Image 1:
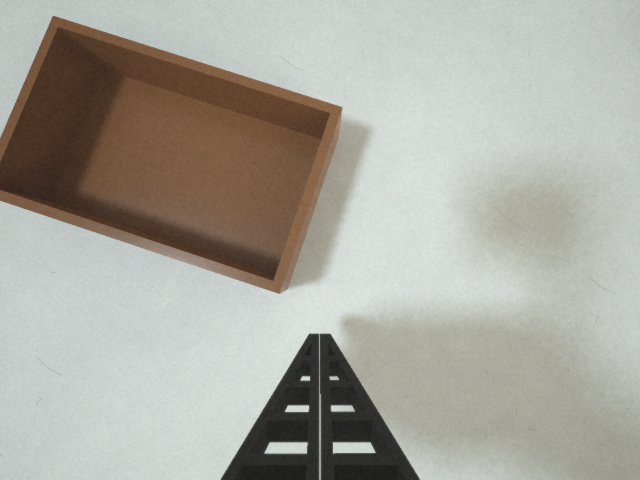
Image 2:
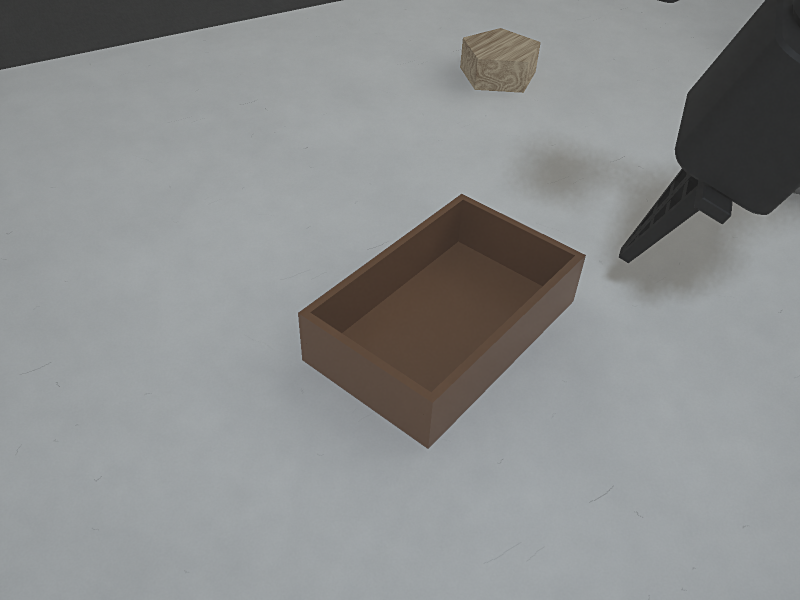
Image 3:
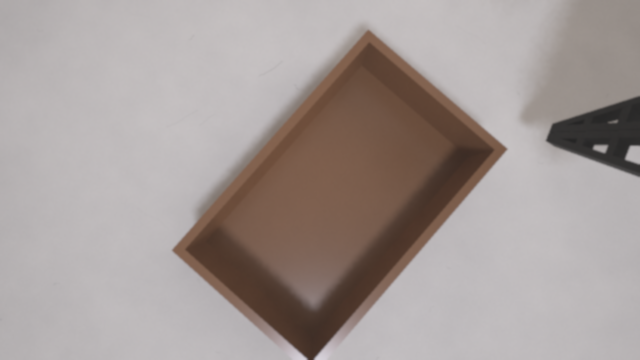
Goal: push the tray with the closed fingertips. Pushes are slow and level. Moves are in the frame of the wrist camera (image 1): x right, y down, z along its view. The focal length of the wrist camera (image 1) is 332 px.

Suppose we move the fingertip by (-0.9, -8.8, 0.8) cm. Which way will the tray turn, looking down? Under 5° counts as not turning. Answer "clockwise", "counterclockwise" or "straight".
counterclockwise
